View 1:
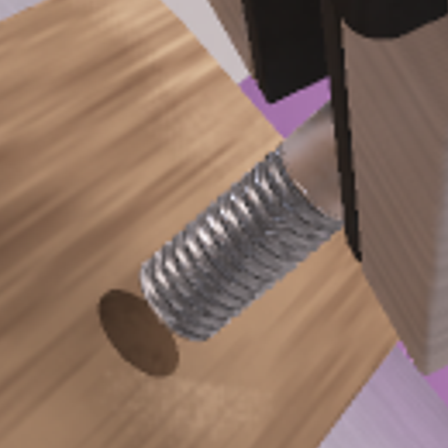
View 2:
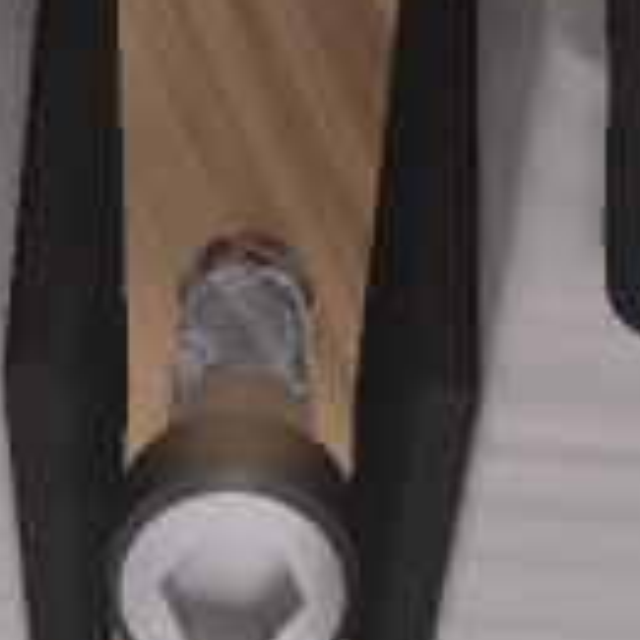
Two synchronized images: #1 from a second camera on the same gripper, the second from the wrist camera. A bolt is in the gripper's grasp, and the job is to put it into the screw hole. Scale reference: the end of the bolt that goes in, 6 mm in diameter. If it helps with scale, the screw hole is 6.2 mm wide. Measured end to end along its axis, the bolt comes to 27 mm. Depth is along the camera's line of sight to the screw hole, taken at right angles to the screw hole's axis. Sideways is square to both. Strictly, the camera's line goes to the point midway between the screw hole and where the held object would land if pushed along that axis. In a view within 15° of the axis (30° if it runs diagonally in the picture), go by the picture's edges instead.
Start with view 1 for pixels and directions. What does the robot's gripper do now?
It's lined up and straight, so slide it straight in.
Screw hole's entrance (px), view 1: (139, 333)
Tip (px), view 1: (175, 302)
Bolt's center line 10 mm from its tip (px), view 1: (292, 201)
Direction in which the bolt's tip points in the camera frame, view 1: [-0.69, 0.55, 0.46]
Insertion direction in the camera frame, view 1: [-0.70, 0.55, 0.46]
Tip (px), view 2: (244, 322)
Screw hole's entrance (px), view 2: (245, 295)
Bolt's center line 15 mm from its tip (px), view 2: (238, 460)
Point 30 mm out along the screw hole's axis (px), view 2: (229, 599)
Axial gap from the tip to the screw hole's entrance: 3.2 mm
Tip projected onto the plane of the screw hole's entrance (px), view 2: (245, 296)
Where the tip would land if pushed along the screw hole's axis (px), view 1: (139, 333)
